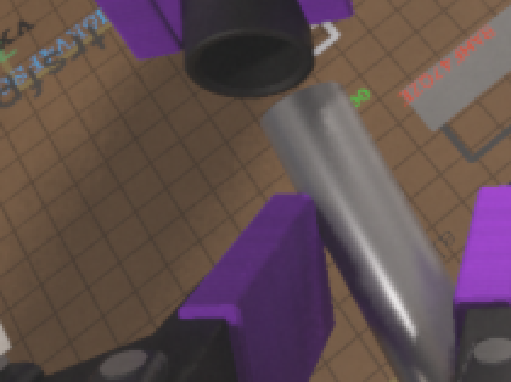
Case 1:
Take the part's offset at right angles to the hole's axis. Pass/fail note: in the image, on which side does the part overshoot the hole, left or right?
Right
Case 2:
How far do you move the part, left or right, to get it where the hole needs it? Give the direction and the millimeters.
7 mm left
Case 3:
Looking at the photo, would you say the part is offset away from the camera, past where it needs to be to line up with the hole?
Yes
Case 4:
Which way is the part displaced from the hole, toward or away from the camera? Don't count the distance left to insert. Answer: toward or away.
away
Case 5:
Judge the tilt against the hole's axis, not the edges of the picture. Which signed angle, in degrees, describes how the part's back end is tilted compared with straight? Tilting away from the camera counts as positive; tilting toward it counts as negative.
+8.6°
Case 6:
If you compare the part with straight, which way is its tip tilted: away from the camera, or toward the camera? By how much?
Toward the camera, 8.6 degrees
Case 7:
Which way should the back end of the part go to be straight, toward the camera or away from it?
Toward the camera, by 8.6°.
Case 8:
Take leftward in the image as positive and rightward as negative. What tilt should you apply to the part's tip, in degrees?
-19.6°
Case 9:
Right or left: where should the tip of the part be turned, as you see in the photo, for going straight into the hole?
right
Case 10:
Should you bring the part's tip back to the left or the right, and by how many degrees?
The right, 19.6°
